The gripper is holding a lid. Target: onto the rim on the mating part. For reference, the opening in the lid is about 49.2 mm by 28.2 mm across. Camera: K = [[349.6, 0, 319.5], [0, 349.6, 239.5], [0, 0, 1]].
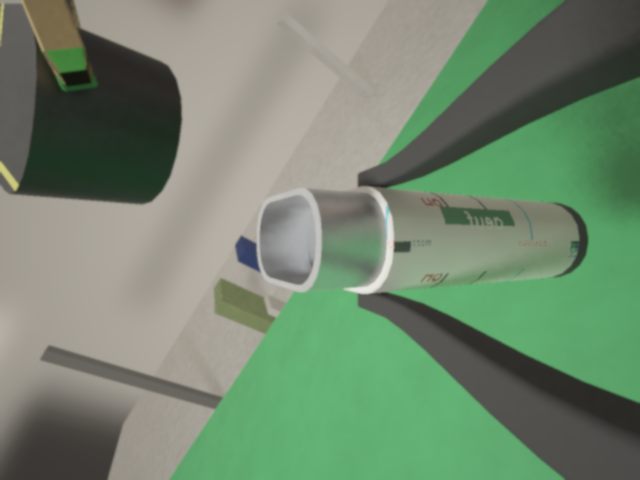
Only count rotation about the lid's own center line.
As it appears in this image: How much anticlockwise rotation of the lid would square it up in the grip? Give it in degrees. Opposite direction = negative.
22
